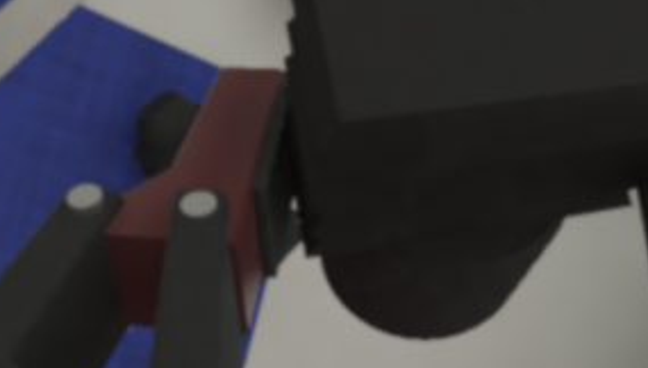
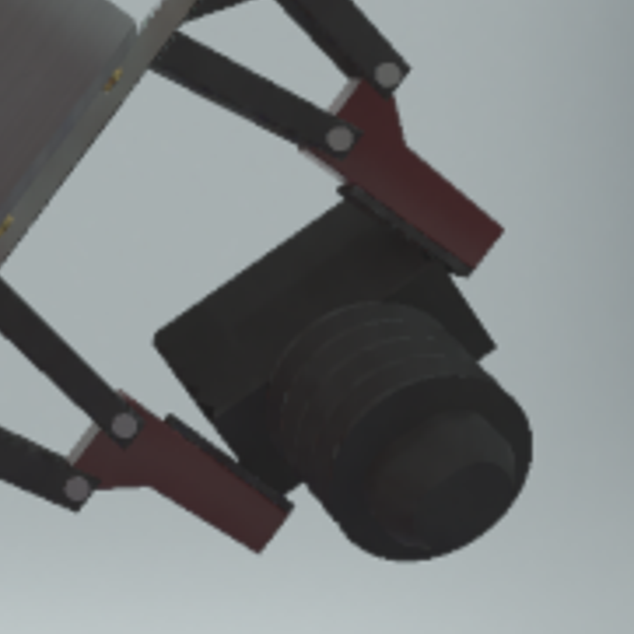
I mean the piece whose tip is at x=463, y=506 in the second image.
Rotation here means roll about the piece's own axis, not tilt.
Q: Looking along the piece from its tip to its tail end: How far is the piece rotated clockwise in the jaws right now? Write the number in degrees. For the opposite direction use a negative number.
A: 16
